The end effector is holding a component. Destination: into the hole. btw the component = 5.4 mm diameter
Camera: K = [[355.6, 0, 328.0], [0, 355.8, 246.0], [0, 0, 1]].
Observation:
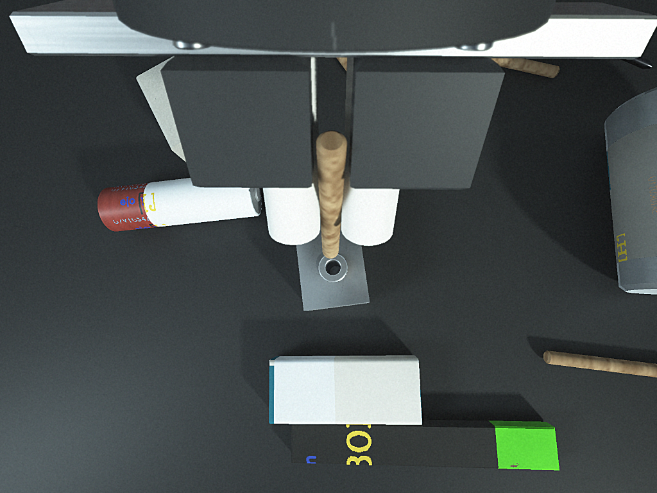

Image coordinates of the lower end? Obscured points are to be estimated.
(330, 251)
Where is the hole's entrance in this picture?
(332, 267)
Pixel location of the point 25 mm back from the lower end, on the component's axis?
(330, 221)
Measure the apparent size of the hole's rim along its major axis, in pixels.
15
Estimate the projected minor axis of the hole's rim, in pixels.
15
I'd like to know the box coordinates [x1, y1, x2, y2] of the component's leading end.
[324, 245, 336, 257]
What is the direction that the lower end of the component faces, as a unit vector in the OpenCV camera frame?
[0.00, 0.33, 0.94]
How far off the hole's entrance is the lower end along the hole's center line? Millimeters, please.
Hard to tell from nearly end-on: roughly 14 to 29 mm. A look from the side would settle it.
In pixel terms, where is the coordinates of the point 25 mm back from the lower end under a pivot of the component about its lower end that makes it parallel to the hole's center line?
(323, 236)
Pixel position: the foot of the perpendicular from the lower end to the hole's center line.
(327, 259)
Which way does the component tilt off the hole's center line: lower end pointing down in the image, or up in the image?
Down
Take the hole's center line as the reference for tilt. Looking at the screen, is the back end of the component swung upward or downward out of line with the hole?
upward
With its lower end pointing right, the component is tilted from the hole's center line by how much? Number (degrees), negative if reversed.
-4.6
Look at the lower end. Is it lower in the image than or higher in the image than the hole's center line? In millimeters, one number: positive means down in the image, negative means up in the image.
-3
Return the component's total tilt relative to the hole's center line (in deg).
10.4
